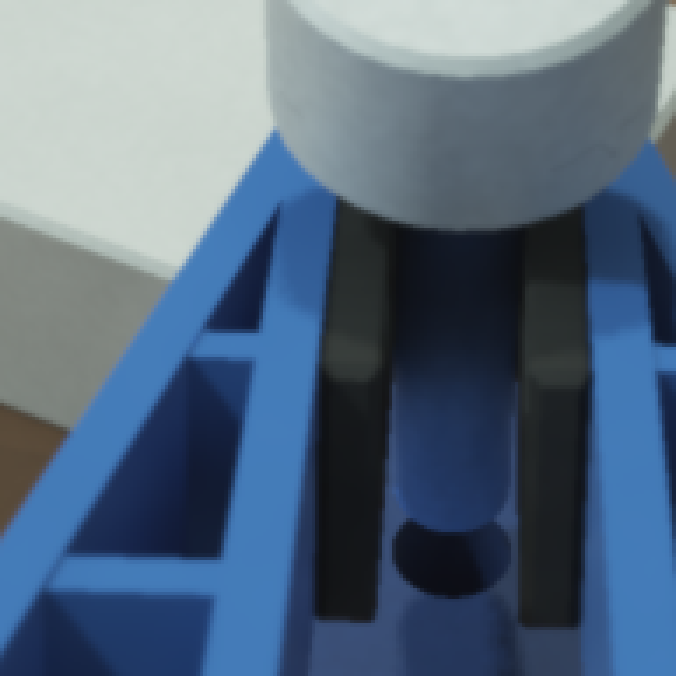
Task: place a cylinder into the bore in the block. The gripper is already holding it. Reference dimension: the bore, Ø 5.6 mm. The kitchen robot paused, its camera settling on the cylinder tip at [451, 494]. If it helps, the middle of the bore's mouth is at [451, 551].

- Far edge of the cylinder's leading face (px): [452, 460]
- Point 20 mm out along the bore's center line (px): [461, 240]
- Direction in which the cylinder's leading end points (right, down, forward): [-0.01, 0.70, 0.71]
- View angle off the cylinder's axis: 35 degrees
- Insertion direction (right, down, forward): [-0.02, 0.77, 0.64]
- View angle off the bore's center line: 41 degrees
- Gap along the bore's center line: 5 mm
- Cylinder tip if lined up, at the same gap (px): [453, 481]
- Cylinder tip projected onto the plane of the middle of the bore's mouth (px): [449, 564]

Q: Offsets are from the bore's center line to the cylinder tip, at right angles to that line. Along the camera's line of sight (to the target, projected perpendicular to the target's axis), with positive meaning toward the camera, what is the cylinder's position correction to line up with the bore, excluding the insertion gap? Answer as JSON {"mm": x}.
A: {"mm": -1}

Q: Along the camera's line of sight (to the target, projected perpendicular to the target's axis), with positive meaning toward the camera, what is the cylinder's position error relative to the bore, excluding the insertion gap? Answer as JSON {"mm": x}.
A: {"mm": 1}

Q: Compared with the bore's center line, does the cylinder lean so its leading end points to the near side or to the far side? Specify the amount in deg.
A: 6 degrees to the far side

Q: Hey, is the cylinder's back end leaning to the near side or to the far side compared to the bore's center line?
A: Near side
